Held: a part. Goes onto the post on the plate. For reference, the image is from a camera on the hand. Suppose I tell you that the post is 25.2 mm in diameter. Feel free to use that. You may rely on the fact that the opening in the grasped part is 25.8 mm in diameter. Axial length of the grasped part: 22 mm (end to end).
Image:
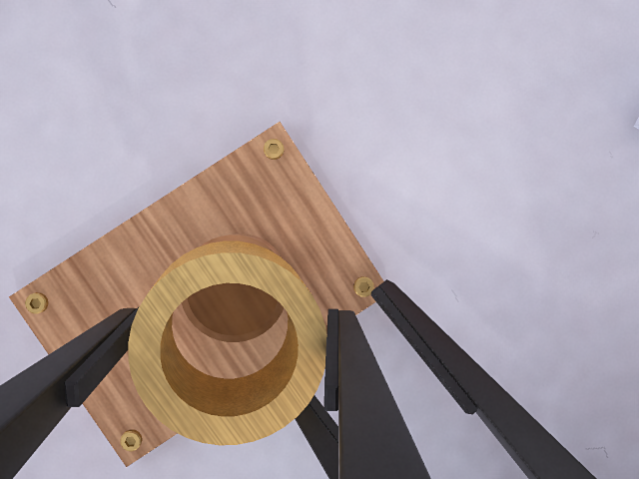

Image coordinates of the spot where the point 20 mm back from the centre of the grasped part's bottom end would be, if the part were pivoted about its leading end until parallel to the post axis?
(220, 340)
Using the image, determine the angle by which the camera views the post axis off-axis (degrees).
8.3°
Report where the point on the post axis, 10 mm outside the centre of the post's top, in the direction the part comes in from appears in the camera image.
(228, 295)
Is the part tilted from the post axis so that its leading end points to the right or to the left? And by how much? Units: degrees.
Left, 5.4°
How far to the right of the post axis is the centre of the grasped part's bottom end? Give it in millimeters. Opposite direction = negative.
-0.2
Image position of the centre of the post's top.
(232, 289)
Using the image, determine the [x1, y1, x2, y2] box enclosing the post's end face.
[186, 243, 278, 335]
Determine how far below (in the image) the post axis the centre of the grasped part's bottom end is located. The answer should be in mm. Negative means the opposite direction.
7.1
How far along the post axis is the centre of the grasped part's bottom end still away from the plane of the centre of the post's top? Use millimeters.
Can't tell exactly when looking along the axis: about 1 to 16 mm. A look from the side would settle it.
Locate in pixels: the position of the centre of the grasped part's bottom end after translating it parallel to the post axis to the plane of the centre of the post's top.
(232, 320)
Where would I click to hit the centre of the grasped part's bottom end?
(230, 322)
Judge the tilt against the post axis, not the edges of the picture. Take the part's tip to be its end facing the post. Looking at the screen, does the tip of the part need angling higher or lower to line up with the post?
Lower
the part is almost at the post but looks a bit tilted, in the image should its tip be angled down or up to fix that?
its tip should be angled down.
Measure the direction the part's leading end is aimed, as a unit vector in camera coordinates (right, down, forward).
[-0.14, -0.10, 0.98]
